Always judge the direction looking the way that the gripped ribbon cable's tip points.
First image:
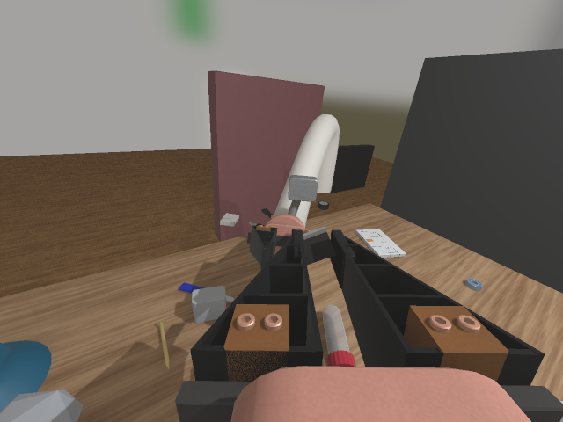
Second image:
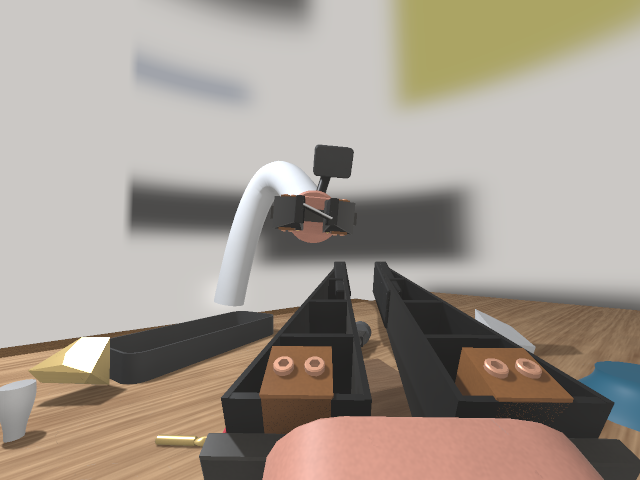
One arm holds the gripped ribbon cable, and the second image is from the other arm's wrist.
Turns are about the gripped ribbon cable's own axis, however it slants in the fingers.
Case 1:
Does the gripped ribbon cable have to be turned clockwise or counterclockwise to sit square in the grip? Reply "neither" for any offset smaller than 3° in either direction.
Clockwise
